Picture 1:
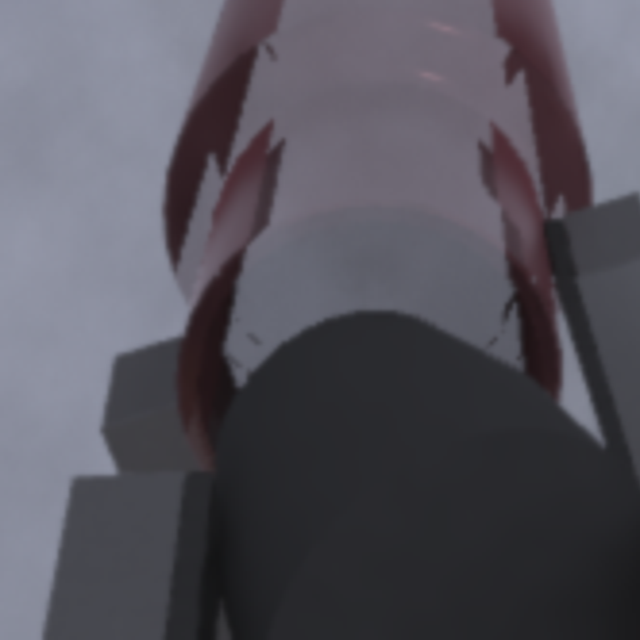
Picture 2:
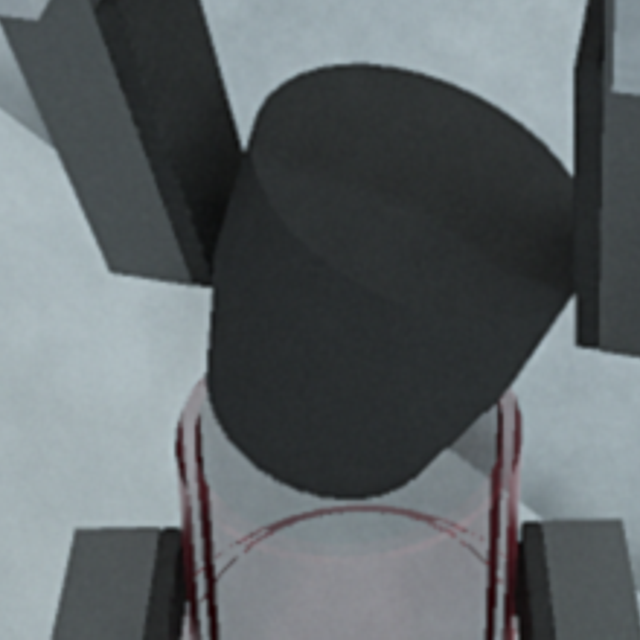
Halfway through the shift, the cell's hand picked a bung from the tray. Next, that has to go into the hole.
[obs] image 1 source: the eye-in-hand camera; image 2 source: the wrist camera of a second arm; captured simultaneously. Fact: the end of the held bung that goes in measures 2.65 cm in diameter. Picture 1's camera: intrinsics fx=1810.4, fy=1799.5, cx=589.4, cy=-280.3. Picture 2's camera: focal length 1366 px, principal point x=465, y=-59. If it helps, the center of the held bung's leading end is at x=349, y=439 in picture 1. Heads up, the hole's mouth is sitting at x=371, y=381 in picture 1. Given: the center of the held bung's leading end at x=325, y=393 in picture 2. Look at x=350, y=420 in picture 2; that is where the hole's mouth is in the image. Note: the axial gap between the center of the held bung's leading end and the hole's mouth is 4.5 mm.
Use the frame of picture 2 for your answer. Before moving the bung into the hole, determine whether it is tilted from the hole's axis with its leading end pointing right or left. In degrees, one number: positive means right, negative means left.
-20

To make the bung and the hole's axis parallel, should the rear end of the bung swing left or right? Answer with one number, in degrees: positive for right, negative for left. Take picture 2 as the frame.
-20

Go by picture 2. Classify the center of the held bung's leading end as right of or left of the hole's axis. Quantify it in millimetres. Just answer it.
left, 2.1 mm

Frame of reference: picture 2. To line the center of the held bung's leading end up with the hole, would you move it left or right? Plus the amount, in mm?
right, 2.1 mm

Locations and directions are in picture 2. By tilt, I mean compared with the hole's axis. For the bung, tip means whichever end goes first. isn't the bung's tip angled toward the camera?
no

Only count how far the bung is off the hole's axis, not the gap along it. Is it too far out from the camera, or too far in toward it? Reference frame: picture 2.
Too far in toward the camera, 1.5 mm.

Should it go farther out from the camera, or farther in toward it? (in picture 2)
Farther out from the camera, 1.5 mm.
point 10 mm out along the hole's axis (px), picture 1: x=367, y=453
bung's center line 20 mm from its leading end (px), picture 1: x=446, y=593
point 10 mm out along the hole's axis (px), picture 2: x=349, y=328
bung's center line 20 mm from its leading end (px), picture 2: x=406, y=223
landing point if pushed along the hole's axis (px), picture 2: x=326, y=434
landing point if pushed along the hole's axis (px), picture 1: x=351, y=407
